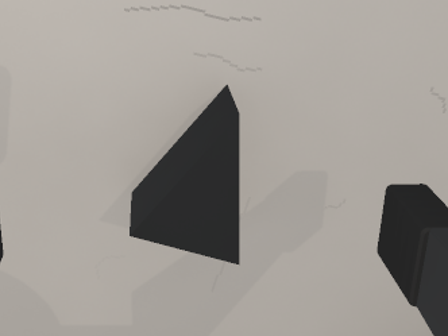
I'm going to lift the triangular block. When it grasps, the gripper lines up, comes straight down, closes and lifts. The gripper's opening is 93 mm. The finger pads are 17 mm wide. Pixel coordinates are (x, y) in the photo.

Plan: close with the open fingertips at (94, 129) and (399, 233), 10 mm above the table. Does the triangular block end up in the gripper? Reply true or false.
true
